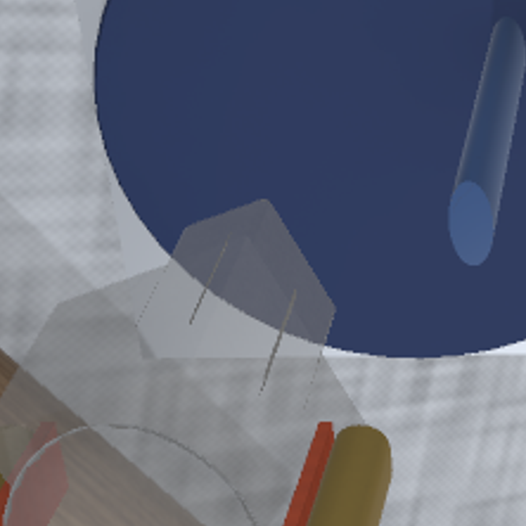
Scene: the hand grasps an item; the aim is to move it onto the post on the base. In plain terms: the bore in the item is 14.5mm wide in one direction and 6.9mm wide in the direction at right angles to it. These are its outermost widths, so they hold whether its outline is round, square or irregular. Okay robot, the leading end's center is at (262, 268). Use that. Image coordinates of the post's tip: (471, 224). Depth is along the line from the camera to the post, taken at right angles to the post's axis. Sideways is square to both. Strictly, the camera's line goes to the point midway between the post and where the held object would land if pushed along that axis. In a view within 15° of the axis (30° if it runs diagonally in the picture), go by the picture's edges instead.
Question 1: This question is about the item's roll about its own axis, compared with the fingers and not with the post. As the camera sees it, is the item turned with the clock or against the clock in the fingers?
against
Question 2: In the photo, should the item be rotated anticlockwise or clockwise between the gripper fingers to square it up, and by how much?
It should be rotated 21° clockwise between the fingers.
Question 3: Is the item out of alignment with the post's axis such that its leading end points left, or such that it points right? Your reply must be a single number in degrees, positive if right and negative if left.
-1
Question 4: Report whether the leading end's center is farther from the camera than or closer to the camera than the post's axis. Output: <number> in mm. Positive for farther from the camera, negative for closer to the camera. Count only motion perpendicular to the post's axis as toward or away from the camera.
16
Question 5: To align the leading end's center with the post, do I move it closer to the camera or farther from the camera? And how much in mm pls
16 mm closer
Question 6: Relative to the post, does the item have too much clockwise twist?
No.
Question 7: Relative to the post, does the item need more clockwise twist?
Yes.
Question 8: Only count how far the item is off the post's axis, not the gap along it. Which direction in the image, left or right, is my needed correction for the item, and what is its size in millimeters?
Right, 25 mm
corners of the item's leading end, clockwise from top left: (183, 226), (268, 195), (338, 309), (256, 338)
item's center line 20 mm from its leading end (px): (221, 367)
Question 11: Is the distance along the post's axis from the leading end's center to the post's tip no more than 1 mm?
yes
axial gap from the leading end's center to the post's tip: 0 mm
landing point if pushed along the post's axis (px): (262, 267)
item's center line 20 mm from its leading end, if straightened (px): (219, 366)
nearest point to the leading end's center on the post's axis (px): (470, 225)
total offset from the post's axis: 30 mm
